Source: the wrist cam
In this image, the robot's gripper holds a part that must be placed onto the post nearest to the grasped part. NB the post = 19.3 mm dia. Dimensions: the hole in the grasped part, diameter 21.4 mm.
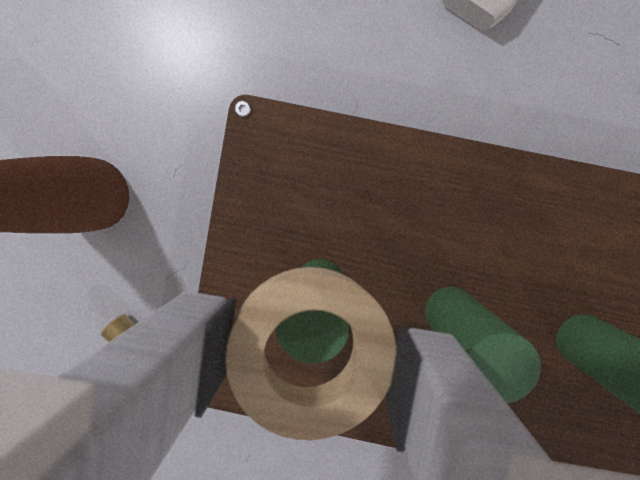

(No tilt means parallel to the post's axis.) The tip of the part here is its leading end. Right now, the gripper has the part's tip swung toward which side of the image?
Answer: Left
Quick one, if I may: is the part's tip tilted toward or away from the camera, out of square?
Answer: Away
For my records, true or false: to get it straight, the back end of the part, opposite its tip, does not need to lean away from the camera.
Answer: False
